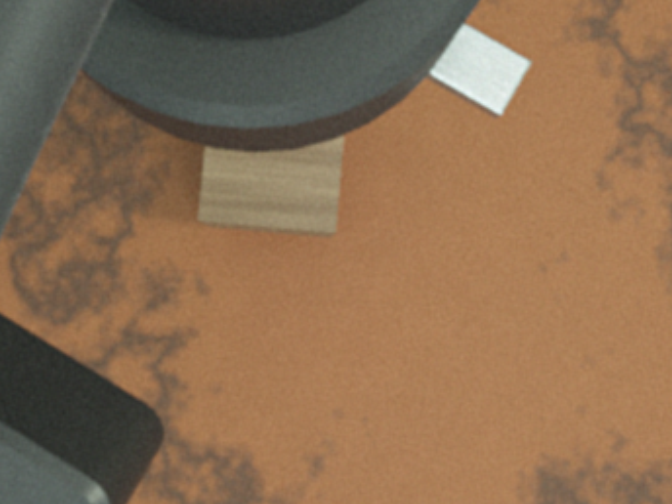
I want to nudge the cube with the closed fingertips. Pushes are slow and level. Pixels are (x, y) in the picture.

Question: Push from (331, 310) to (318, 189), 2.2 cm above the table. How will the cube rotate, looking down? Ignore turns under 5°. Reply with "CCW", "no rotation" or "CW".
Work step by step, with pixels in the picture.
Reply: In the picture, it goes mostly up.
The center of mass is at (274, 165).
The push's line passes right of the center of mass.
Pushing up, right of the center of mass, turns it counterclockwise.
Answer: CCW
